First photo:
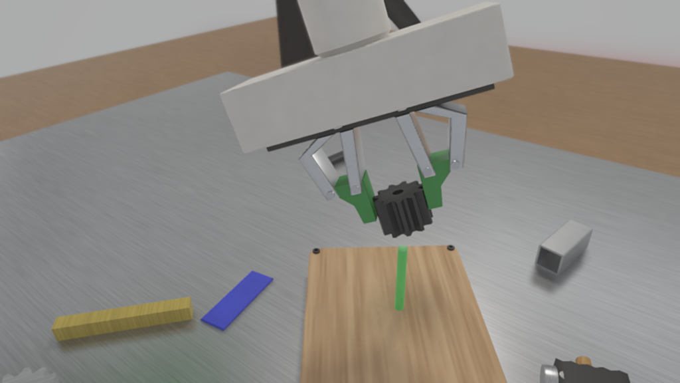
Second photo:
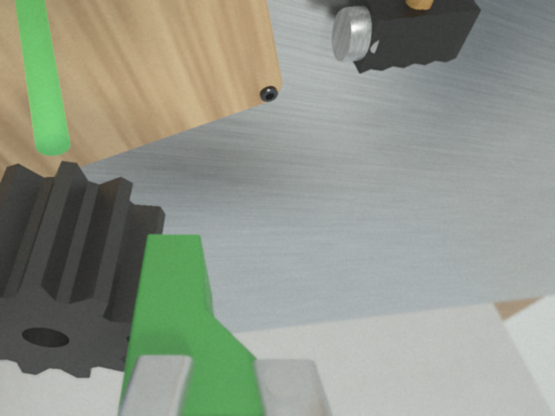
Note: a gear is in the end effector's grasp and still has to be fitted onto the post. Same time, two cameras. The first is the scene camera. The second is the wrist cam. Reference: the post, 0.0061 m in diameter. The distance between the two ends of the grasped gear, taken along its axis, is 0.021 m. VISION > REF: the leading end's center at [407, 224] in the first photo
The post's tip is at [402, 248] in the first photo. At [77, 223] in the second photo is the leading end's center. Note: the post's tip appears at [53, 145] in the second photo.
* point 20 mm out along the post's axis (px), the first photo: [404, 221]
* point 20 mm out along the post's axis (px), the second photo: [67, 236]
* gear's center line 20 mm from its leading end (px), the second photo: [48, 330]
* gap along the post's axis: 18.0 mm
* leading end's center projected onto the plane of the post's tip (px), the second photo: [63, 142]
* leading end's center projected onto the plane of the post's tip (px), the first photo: [405, 248]

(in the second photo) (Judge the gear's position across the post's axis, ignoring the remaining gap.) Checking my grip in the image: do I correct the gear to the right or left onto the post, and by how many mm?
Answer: Left, 1.9 mm

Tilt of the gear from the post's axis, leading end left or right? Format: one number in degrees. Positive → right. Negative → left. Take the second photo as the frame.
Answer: 19

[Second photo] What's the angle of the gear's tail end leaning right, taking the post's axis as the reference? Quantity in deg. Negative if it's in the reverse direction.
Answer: -19

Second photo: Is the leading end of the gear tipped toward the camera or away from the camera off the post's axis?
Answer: away

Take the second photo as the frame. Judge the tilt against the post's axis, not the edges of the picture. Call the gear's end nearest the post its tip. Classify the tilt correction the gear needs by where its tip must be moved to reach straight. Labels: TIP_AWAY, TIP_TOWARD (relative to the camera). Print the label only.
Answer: TIP_TOWARD

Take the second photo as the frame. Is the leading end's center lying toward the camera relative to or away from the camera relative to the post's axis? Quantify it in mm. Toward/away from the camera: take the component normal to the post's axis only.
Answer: toward, 0.5 mm
